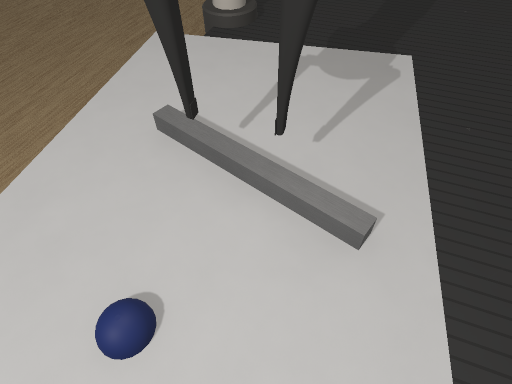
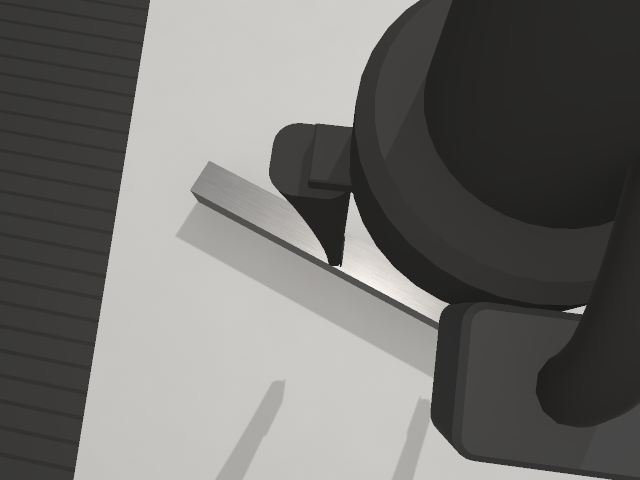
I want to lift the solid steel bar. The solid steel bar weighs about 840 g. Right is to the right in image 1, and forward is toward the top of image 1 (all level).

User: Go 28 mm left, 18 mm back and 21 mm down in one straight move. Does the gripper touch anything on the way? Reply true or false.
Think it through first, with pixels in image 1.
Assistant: Path of the gripper's tip: (235, 123) to (202, 156)
Height above the table: 57 mm to 36 mm
Nothing is in the way.
Answer: false
